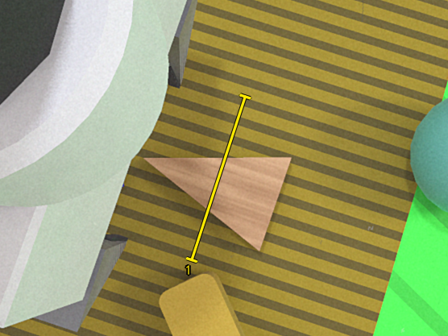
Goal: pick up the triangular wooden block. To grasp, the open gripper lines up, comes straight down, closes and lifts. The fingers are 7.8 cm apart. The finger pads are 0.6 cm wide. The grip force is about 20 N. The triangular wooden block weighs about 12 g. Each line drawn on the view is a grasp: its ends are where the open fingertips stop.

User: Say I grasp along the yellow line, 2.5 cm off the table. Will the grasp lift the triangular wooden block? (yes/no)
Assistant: no
